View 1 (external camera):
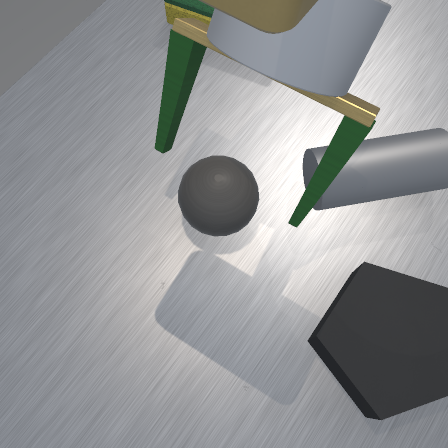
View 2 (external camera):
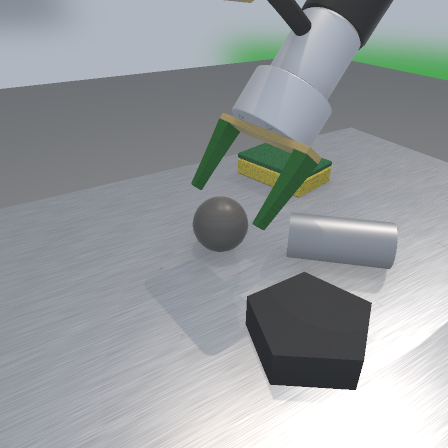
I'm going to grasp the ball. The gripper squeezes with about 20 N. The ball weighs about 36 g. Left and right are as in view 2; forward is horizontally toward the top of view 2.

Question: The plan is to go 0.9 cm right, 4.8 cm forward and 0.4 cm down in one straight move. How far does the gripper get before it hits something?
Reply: All the way
